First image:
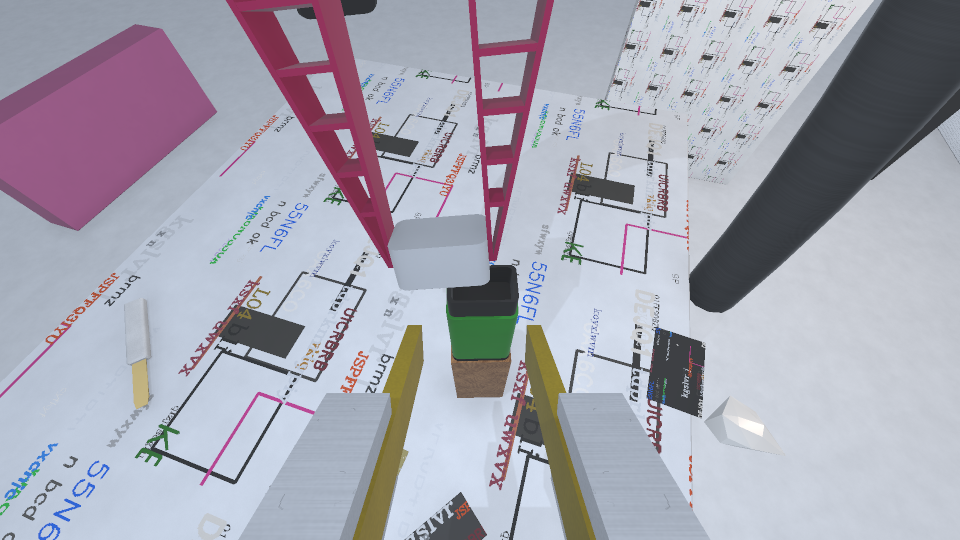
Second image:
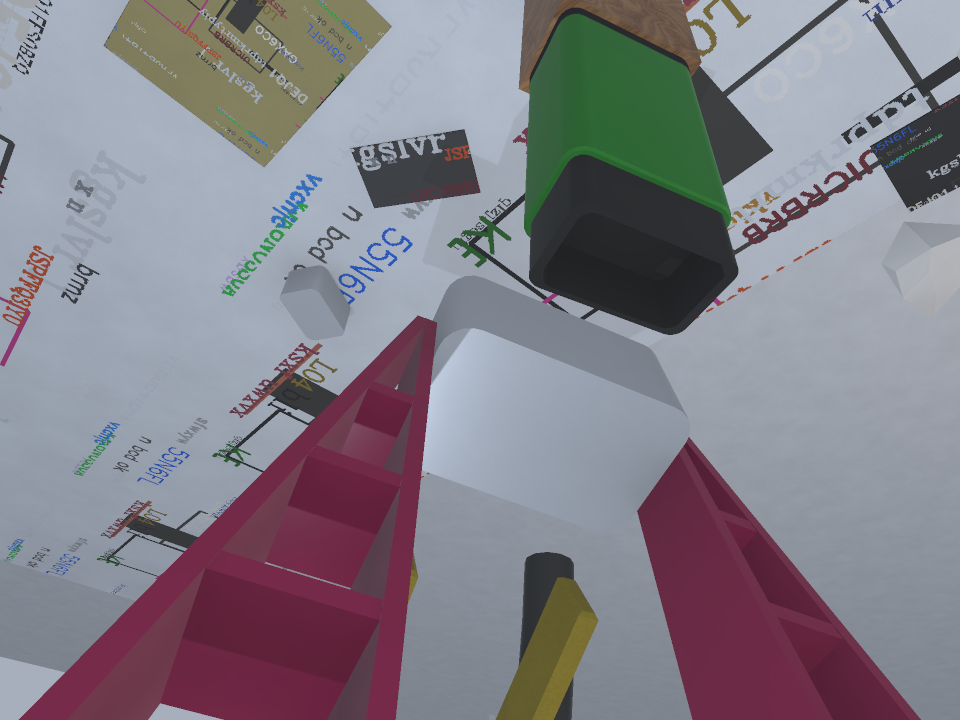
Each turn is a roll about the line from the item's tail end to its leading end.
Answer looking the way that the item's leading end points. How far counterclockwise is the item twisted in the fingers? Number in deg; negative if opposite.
0.0
